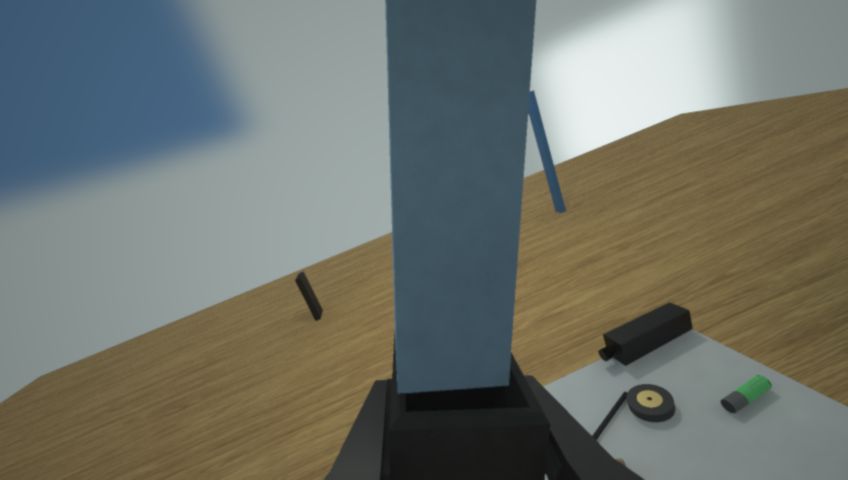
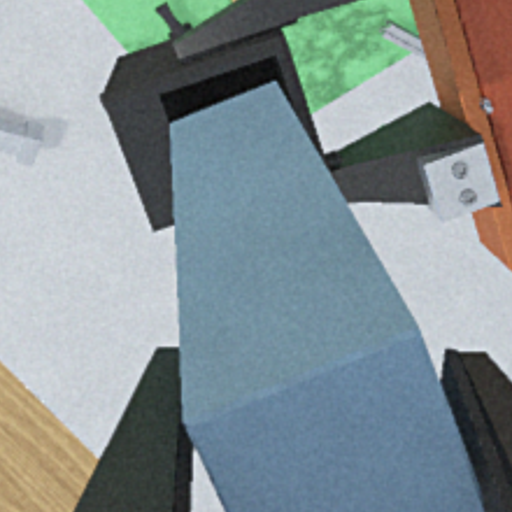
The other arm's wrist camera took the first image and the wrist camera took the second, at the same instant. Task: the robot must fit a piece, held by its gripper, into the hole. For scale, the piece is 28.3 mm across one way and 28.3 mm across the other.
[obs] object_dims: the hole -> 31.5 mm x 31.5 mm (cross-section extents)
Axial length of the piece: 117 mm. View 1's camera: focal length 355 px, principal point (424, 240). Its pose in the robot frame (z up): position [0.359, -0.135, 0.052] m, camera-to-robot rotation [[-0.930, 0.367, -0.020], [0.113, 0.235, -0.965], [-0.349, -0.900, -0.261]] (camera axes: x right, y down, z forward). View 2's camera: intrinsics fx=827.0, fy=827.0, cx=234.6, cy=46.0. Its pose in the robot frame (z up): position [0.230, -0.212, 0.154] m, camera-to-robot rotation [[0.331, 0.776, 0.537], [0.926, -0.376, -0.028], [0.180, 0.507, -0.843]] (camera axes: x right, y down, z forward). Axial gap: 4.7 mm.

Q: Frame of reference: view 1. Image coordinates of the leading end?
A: (445, 358)
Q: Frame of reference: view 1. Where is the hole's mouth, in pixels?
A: (458, 372)
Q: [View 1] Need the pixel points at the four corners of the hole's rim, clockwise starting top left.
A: (404, 345), (497, 342), (530, 407), (405, 411)
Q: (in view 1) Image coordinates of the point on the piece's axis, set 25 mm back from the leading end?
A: (446, 277)
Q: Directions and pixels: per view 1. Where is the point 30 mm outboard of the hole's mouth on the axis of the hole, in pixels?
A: (461, 275)
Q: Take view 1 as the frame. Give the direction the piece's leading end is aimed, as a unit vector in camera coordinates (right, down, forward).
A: [0.00, 0.96, 0.27]
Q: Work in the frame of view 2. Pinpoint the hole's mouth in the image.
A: (237, 131)
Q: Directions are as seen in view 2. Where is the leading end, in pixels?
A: (243, 151)
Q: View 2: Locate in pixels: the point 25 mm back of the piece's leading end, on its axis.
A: (254, 187)
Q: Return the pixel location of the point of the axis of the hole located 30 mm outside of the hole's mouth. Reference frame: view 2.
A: (244, 171)
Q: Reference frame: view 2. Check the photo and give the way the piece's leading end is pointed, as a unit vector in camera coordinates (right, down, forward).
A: [-0.09, -0.19, 0.98]
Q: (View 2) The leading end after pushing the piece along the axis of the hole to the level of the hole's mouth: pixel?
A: (242, 145)
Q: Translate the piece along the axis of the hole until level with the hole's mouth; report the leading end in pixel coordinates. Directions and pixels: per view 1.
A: (444, 372)
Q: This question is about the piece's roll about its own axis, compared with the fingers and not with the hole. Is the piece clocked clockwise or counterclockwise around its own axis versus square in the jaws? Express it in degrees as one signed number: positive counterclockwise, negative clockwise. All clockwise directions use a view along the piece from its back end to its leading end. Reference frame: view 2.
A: +23
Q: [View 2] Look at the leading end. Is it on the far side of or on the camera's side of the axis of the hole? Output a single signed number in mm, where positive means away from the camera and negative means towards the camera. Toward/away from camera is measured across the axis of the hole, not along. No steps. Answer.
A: +4.1
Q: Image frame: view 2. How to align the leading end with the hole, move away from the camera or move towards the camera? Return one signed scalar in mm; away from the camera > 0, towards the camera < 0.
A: -4.1
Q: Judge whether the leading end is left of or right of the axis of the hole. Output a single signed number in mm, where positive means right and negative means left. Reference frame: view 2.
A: +0.5
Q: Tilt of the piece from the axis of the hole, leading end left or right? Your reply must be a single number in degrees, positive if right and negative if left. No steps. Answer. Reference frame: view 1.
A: 0
